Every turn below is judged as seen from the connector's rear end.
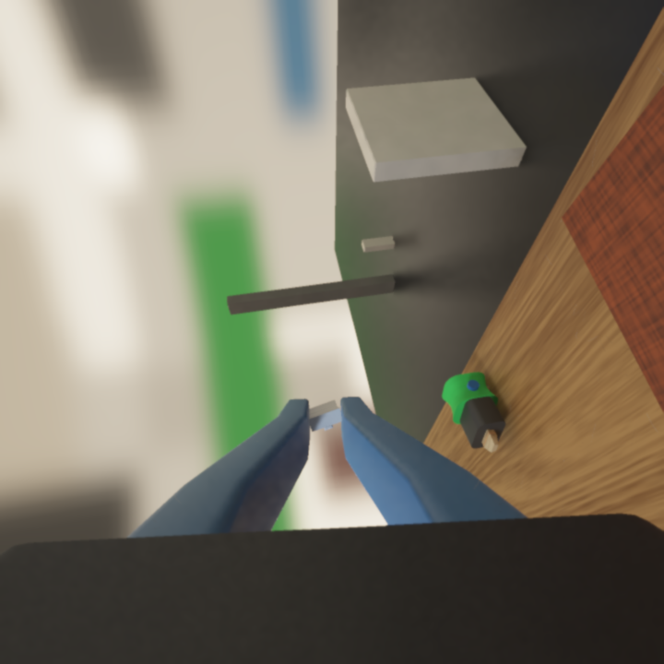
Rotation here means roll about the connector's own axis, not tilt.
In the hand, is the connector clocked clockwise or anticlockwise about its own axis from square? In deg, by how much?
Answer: 17° anticlockwise
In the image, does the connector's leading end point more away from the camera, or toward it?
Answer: Away
